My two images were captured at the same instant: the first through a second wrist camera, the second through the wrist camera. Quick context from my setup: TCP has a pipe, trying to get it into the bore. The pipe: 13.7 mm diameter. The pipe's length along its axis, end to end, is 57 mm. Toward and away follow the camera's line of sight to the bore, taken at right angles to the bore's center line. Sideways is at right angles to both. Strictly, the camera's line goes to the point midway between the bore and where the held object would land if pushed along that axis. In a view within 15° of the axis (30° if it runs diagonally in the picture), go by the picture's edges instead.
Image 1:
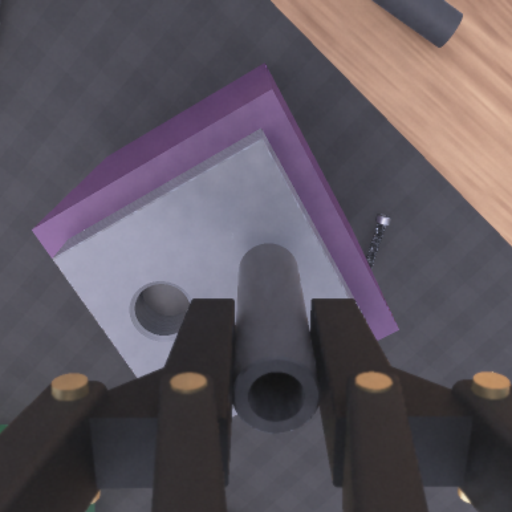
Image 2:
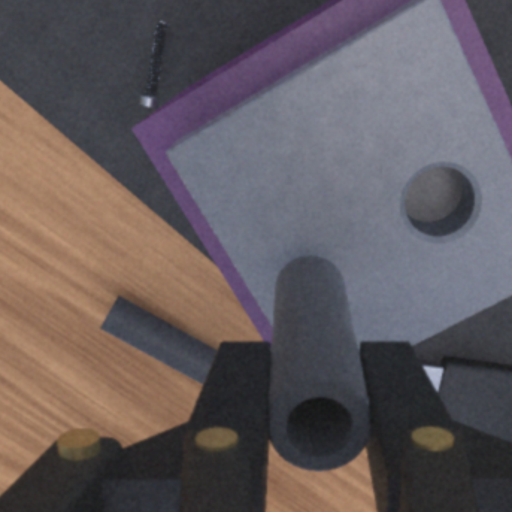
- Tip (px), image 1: [268, 272]
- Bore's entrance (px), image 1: [162, 312]
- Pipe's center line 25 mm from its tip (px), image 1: [271, 315]
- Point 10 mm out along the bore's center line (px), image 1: [157, 328]
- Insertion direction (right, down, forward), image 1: [-0.01, -0.40, 0.92]
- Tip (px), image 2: [310, 289]
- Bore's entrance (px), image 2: [440, 203]
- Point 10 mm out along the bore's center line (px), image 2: [449, 214]
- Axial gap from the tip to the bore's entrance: 11 mm
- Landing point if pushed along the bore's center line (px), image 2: [308, 273]
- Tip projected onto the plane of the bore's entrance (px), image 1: [267, 256]
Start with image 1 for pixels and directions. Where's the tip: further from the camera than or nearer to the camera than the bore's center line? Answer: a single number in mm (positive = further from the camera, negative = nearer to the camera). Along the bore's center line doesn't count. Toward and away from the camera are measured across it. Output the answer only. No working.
-18
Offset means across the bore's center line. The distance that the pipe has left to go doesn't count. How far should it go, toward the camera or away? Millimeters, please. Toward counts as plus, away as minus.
-18 mm
